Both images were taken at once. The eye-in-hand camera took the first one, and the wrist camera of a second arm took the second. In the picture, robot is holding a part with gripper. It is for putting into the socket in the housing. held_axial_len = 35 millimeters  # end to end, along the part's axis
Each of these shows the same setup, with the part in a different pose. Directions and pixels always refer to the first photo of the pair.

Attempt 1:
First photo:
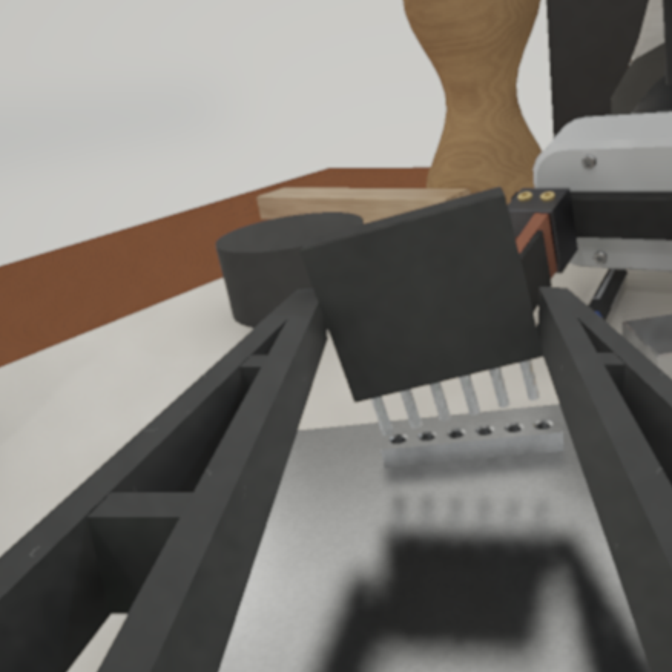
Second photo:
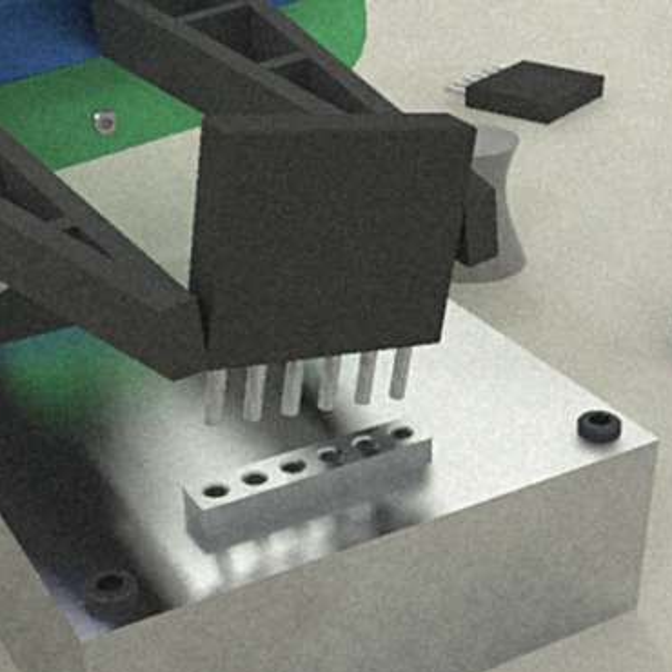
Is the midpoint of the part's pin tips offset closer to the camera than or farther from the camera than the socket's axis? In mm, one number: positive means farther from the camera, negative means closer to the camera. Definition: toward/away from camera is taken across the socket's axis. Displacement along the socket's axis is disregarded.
-2.9

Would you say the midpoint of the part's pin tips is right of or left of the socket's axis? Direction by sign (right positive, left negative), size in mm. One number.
-1.4

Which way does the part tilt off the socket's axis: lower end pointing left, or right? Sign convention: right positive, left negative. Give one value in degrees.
8.7

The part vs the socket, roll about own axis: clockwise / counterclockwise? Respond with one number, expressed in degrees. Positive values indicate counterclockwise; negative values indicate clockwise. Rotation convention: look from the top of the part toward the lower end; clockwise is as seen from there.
0.0

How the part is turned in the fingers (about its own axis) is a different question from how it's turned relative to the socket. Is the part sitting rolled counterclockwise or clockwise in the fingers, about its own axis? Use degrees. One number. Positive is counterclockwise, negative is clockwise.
-0.6
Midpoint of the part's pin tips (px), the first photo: [460, 415]
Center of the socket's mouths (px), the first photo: [470, 431]
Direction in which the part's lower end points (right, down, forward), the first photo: [0.27, 0.90, 0.35]

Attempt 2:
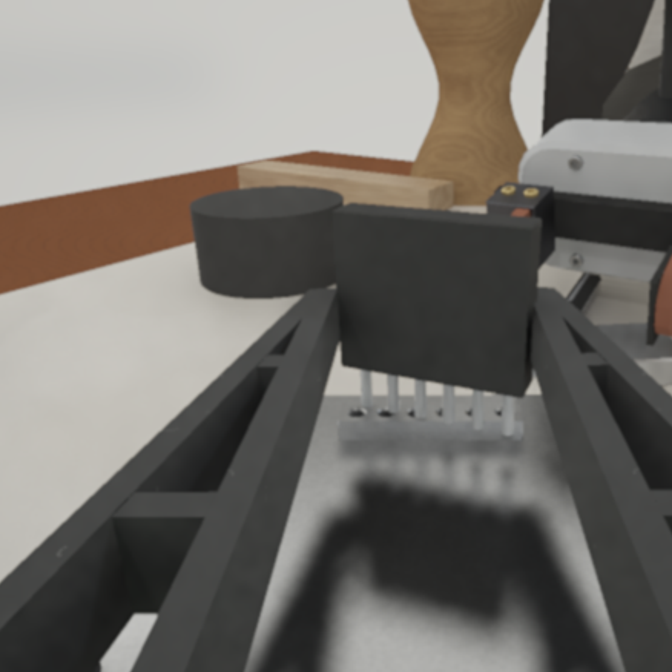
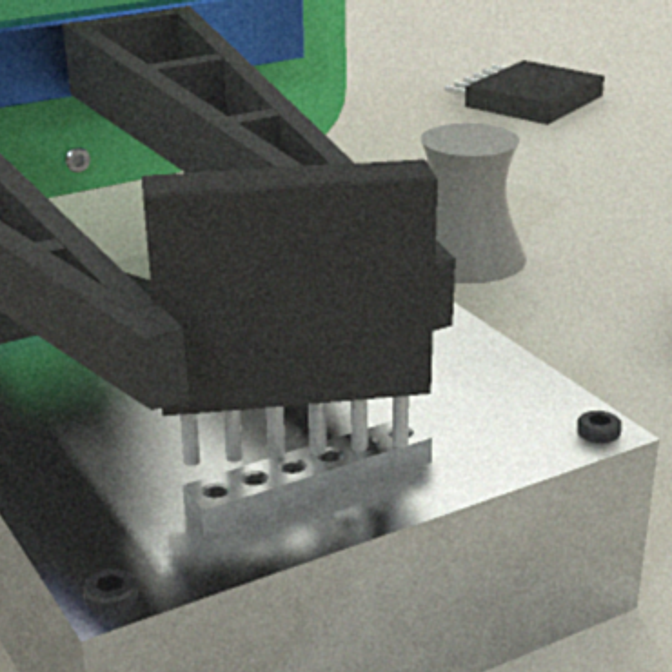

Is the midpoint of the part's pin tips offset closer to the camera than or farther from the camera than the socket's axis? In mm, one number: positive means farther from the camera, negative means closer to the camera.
-2.2

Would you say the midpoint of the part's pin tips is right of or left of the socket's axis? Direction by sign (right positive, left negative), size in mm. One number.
0.7

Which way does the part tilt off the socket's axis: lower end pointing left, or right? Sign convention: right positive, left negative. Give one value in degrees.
0.0

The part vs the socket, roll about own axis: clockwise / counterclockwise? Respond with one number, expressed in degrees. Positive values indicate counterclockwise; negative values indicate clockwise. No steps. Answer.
-21.3

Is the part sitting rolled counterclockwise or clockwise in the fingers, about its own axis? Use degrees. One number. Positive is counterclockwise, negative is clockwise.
-21.7
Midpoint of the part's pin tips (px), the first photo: [434, 418]
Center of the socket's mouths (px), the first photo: [430, 412]
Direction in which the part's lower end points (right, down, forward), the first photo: [0.01, 0.93, 0.37]
